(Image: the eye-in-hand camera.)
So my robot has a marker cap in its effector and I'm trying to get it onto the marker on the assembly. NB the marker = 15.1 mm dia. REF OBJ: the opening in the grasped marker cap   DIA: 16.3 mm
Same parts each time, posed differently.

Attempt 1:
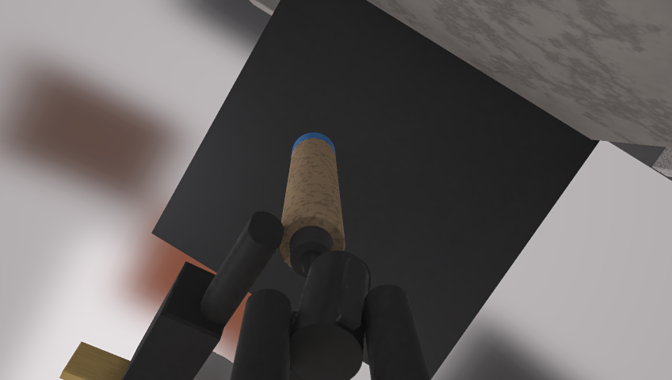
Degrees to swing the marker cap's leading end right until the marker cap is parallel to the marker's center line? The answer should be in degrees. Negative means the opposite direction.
-8
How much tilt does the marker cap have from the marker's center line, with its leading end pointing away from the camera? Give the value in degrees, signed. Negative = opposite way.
1
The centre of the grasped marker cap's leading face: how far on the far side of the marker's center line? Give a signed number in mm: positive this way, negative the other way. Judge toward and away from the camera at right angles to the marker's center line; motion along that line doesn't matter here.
0
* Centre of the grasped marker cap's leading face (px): [338, 276]
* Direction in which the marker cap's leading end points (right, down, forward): [0.10, -0.36, 0.93]
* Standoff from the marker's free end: 4 mm

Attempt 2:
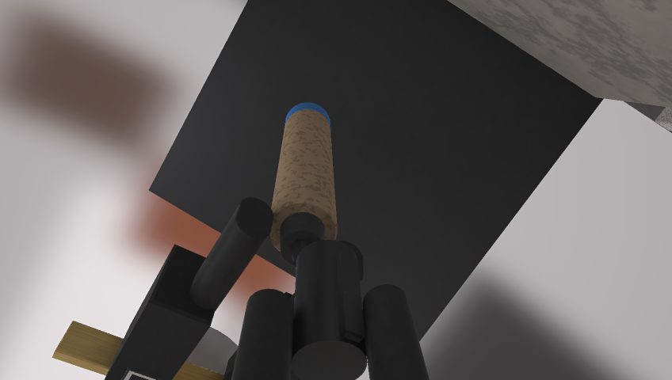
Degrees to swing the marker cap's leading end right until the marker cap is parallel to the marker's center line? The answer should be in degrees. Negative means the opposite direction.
0
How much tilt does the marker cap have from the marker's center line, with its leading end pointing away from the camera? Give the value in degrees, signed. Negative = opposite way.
-8
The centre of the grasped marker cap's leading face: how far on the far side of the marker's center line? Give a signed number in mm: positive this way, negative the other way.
-1
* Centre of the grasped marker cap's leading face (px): [327, 262]
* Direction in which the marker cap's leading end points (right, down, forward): [-0.03, -0.58, 0.82]
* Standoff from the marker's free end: 1 mm

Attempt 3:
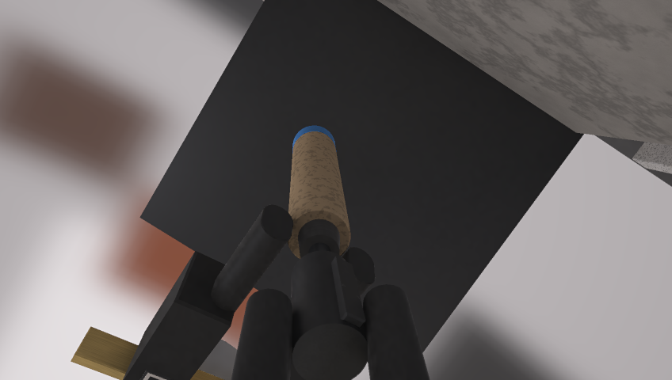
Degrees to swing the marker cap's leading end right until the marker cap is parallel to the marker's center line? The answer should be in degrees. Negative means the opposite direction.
2
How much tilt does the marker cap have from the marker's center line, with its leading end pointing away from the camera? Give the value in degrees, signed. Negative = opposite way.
2
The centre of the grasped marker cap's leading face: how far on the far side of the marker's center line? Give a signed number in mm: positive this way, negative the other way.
-3
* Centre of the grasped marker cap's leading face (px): [321, 276]
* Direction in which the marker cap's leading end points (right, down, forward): [-0.09, -0.36, 0.93]
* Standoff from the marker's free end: 12 mm
